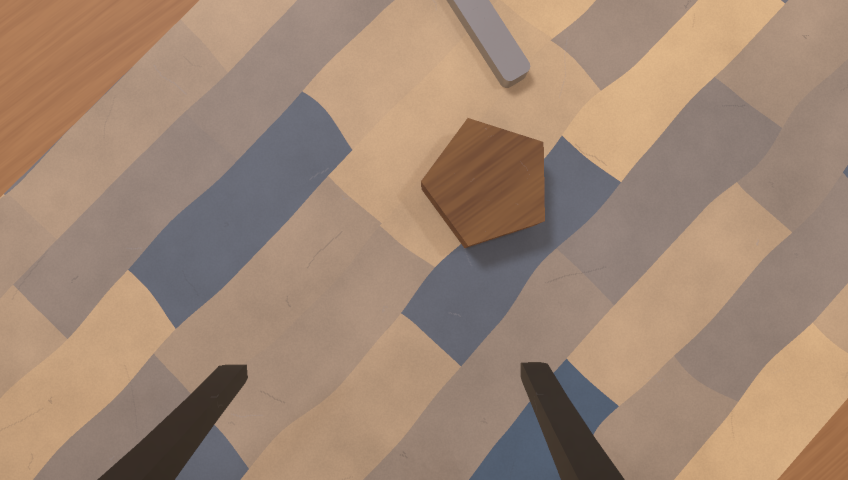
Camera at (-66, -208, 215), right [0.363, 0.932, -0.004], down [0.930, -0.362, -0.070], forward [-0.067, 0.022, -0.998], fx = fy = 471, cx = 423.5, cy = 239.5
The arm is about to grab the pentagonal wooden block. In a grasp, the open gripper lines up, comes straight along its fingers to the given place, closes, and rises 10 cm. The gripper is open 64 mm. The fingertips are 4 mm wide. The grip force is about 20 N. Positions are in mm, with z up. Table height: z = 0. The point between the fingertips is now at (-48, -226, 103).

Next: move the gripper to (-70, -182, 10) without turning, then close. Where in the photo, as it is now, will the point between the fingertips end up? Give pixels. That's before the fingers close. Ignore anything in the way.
(477, 242)

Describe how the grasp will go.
It slips out as the fingers close.

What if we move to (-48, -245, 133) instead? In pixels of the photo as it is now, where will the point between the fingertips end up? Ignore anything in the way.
(260, 449)

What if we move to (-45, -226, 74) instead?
(396, 360)

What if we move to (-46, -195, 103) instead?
(508, 328)
